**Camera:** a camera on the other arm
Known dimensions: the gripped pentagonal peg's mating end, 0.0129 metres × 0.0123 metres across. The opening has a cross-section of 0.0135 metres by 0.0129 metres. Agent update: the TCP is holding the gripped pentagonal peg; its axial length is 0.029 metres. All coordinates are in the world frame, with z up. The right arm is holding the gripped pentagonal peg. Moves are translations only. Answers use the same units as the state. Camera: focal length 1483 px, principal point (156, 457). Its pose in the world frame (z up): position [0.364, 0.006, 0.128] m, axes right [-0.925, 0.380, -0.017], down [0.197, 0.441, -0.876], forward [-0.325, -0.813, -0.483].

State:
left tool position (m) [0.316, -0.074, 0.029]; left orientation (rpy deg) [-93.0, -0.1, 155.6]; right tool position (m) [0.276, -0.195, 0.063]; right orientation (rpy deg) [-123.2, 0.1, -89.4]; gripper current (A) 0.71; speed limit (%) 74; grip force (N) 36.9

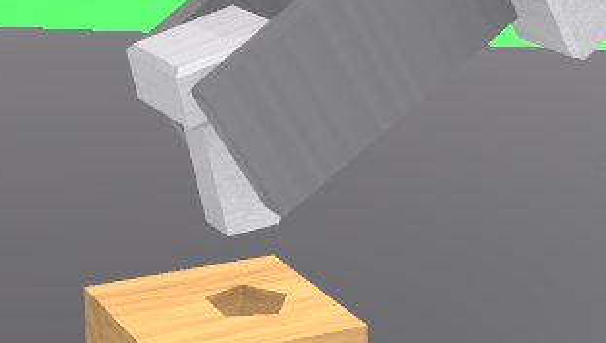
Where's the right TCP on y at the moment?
-0.195

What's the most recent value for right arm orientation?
[-123.2, 0.1, -89.4]

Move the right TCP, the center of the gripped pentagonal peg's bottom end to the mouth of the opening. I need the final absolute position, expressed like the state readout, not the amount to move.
[0.277, -0.193, 0.049]
